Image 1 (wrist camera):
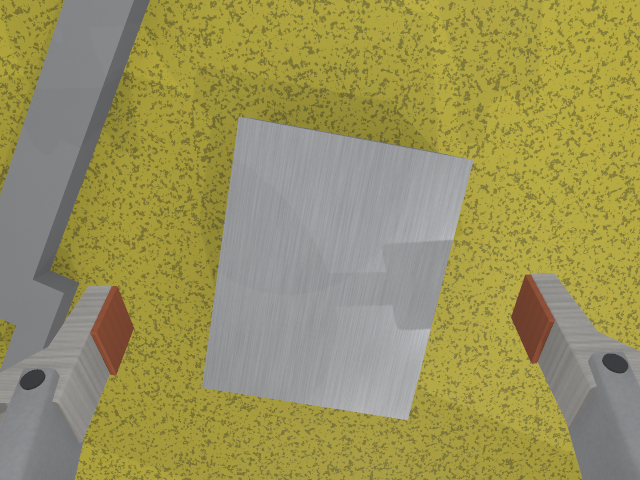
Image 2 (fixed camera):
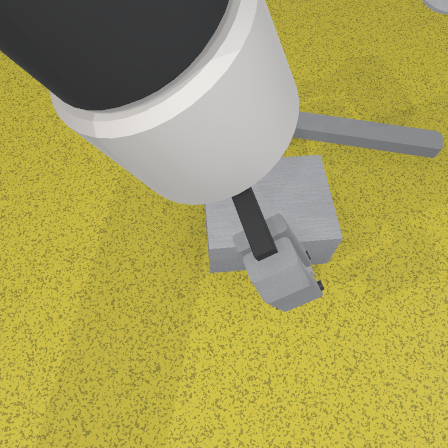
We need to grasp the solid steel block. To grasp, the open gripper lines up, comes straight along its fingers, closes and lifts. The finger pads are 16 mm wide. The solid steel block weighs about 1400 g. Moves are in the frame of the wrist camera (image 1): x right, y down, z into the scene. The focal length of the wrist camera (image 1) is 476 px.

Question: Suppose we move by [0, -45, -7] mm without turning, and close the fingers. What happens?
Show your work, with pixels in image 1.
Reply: Open fingertips: [116, 130] and [529, 118]
Their height above the table: 39 mm
Way in: clear.
The fingers overlap it by 1 mm from their tips.
They meet a corner or a slope.
That's too steep for friction to hold.
Answer: It slips out as the fingers close.

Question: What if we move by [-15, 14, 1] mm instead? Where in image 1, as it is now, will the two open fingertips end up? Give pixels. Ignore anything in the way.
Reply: [71, 361] and [459, 350]

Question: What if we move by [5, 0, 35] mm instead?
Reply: [184, 292] and [489, 283]

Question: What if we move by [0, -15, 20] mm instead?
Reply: [153, 248] and [489, 239]

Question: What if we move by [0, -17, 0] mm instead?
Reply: [126, 242] and [517, 231]
